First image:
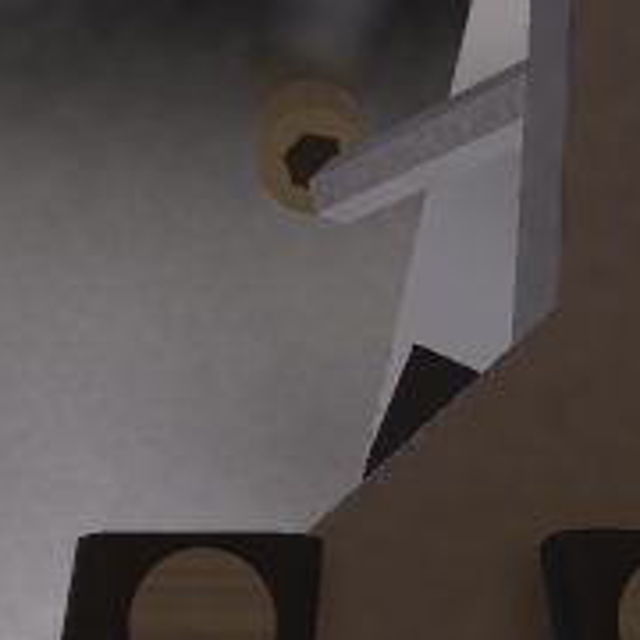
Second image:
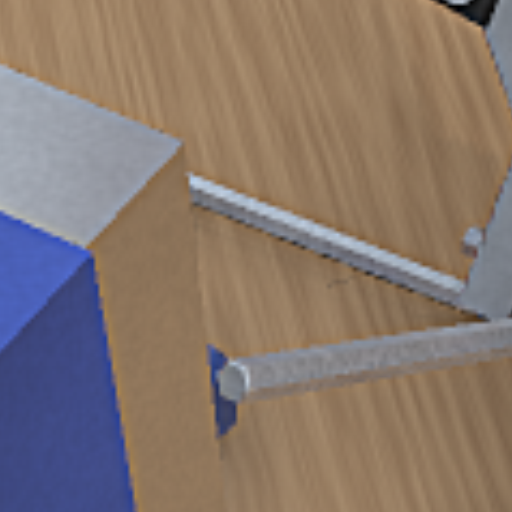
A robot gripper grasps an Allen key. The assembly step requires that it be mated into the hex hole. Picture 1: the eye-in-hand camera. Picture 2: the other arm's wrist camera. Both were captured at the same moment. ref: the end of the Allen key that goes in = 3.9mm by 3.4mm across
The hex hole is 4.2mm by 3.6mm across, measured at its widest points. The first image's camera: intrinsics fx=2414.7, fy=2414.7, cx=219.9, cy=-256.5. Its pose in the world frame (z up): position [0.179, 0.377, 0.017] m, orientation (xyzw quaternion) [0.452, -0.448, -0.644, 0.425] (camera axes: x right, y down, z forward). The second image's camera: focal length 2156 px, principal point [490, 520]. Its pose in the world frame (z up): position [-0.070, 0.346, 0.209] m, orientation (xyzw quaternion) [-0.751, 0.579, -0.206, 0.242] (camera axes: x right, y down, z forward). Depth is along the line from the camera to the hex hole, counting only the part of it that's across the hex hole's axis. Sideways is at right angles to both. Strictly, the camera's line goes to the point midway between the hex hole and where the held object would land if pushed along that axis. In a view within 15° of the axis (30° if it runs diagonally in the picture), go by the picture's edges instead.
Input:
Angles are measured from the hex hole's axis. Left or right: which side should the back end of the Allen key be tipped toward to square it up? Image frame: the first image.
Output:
Left
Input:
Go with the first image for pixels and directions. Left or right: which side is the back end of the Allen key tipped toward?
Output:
Right
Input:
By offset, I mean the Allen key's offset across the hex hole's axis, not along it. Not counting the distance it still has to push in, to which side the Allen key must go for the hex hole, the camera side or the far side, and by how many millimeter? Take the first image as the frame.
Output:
To the far side, 1 mm.
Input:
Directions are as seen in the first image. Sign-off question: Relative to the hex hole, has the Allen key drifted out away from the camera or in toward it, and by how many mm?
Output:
In toward the camera, 1 mm
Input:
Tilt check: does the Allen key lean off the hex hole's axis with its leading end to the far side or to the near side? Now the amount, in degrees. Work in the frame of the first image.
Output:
29° to the far side
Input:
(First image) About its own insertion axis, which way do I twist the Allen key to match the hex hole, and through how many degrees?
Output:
Counterclockwise, through 8 degrees.
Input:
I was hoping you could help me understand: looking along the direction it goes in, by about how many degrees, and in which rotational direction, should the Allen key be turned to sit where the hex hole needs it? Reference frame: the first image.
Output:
8° counterclockwise
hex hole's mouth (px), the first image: [314, 161]
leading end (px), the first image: [336, 192]
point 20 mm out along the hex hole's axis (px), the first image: [333, 294]
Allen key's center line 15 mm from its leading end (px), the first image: [431, 146]
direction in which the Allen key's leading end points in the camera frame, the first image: [-0.31, 0.33, 0.89]
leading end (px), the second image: [232, 382]
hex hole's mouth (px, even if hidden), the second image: [177, 427]
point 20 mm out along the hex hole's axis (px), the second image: [304, 274]
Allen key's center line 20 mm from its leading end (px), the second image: [370, 359]
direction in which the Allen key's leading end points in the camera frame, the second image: [-0.54, 0.16, -0.83]
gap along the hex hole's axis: 7 mm
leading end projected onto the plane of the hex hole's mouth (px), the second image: [185, 438]
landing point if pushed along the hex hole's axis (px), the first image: [329, 150]
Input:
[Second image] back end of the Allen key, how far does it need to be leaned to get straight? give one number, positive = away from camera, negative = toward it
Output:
-26°
